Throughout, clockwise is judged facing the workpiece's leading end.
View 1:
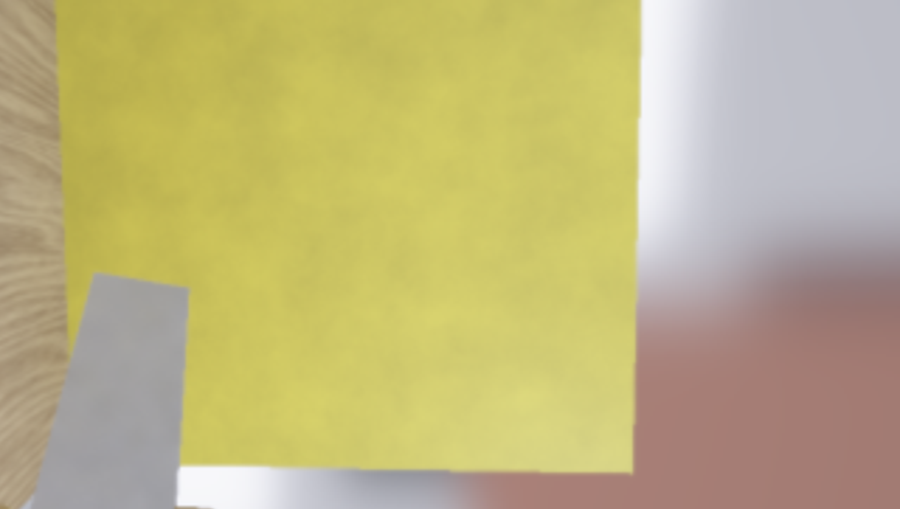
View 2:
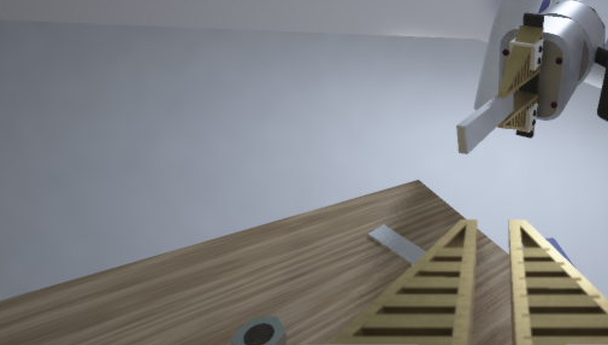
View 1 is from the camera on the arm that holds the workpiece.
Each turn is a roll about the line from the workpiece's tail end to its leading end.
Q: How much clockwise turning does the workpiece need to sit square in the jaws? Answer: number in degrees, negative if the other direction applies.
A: 6.5
